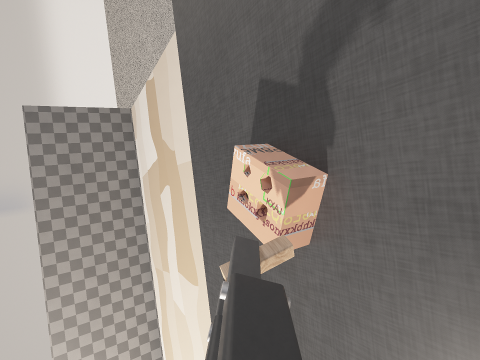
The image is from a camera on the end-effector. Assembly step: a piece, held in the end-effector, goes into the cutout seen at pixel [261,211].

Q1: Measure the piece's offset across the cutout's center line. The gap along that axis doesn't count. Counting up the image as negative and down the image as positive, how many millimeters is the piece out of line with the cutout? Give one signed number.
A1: +21.5 mm

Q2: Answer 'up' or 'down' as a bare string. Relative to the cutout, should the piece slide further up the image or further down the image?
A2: up

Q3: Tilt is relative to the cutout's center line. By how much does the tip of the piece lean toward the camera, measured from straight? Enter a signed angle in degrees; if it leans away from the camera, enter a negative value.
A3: 19.0°

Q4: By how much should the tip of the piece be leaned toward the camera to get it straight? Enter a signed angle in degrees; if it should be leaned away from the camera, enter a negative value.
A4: -19.0°

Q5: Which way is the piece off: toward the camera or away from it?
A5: Toward the camera, 24.2 mm.

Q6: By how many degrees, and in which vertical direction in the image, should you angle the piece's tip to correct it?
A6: 10.4° down

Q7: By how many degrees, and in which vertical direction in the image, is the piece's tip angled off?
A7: 10.4° up

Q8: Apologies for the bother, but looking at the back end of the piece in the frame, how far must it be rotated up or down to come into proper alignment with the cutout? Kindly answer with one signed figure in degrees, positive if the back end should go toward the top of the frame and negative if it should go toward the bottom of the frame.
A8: +10.4°
